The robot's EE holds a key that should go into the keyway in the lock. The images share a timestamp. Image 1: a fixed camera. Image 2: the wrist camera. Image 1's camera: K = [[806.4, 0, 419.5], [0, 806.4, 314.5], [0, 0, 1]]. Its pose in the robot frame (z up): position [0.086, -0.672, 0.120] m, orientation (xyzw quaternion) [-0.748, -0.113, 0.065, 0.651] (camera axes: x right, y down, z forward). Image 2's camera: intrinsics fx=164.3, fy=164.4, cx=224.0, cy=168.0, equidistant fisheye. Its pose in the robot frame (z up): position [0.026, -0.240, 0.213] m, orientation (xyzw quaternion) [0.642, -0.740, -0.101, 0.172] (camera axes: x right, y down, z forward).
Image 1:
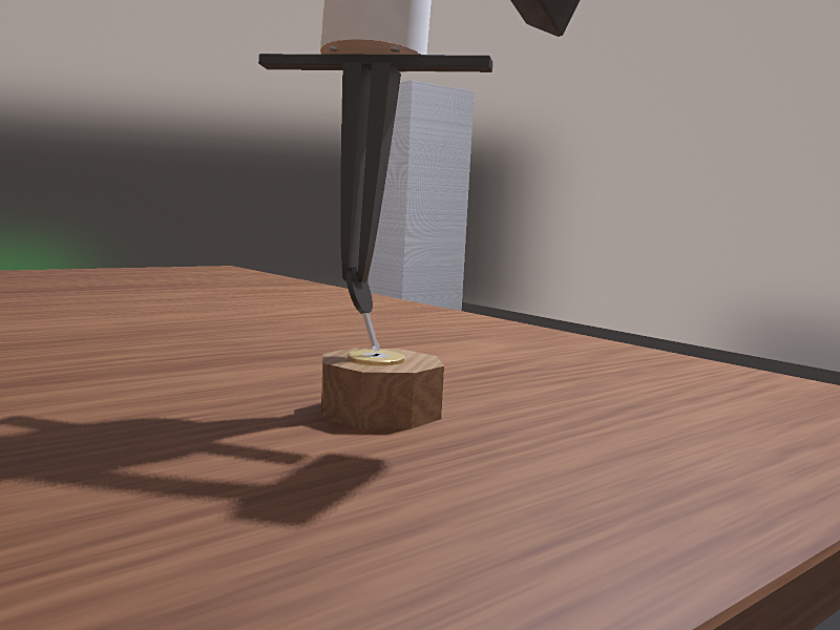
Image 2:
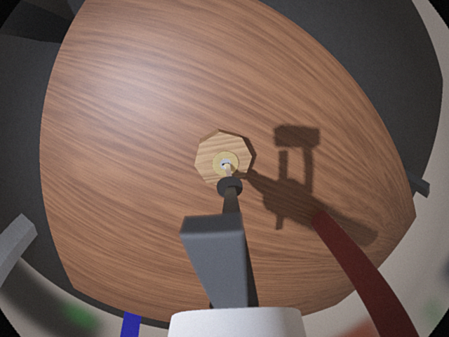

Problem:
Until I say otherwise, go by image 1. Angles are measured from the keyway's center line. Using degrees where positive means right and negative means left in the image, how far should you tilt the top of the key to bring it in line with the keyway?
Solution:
19°
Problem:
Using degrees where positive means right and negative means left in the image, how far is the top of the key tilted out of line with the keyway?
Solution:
-19°
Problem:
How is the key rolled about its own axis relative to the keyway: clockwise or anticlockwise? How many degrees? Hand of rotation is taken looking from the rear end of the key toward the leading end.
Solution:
Can't tell exactly from this view: somewhere between 8° clockwise and 28° anticlockwise. I'd look again from closer, or from another side.
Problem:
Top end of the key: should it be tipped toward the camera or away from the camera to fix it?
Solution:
toward
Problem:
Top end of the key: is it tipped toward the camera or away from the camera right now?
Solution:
away
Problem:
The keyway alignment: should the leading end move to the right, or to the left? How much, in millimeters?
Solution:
left, 0.5 mm
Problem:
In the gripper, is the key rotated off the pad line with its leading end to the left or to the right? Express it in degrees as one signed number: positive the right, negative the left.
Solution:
21
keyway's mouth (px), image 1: (376, 355)
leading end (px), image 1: (377, 351)
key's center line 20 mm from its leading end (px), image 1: (367, 316)
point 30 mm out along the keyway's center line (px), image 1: (378, 301)
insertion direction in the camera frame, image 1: [-0.05, 0.99, 0.15]
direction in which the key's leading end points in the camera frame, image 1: [0.28, 0.96, -0.03]
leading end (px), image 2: (226, 164)
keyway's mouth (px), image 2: (225, 164)
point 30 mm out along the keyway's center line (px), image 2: (229, 174)
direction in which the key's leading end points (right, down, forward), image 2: [-0.08, -0.69, 0.72]
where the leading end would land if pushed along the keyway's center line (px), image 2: (226, 163)
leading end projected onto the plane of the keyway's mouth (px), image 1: (377, 355)
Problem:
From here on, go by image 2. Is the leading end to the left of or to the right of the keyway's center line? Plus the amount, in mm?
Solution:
right, 1.3 mm
